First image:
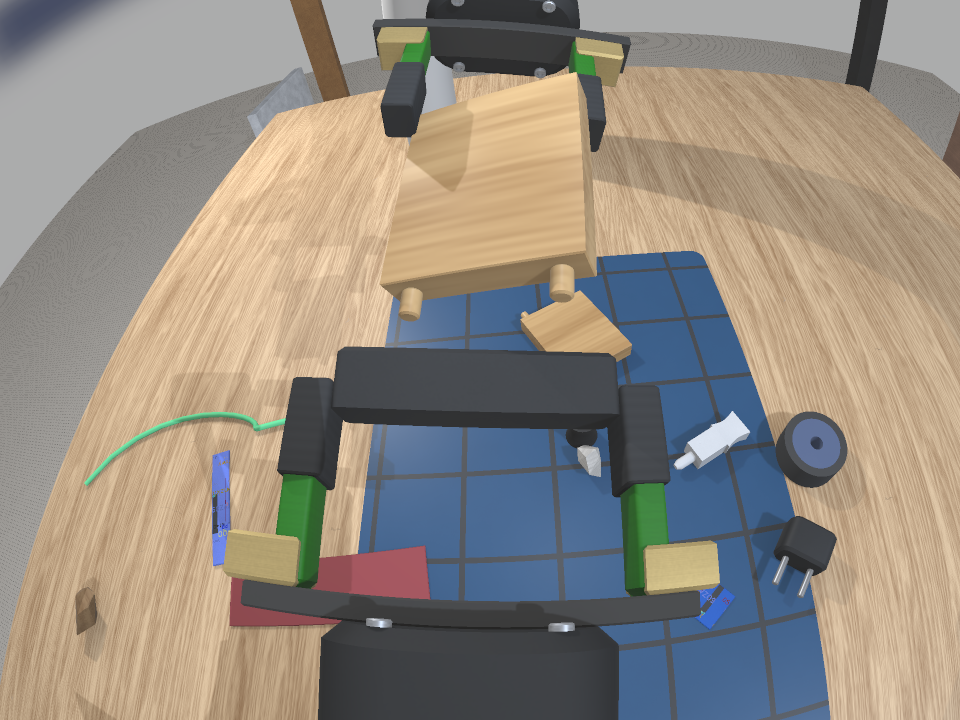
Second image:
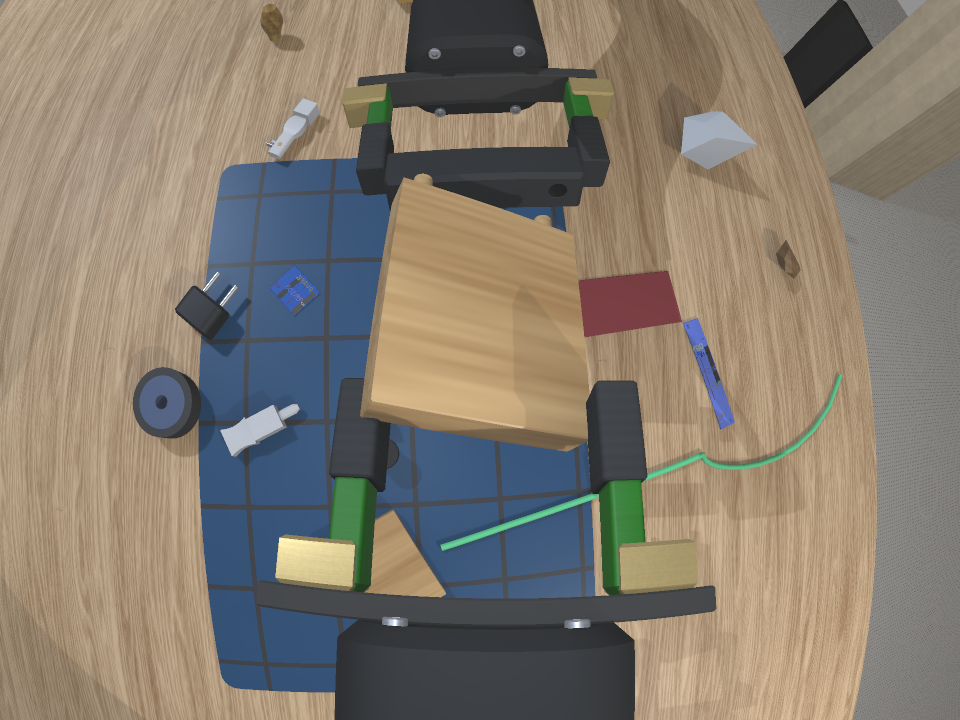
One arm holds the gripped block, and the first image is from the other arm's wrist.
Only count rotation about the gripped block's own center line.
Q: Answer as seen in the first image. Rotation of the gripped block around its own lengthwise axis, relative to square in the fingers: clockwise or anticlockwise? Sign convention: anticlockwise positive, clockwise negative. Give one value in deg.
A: 25

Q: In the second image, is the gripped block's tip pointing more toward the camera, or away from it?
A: away

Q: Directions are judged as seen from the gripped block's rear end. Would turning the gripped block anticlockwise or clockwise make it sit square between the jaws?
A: anticlockwise

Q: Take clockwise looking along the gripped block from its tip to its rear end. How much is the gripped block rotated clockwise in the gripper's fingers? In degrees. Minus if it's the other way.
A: -25
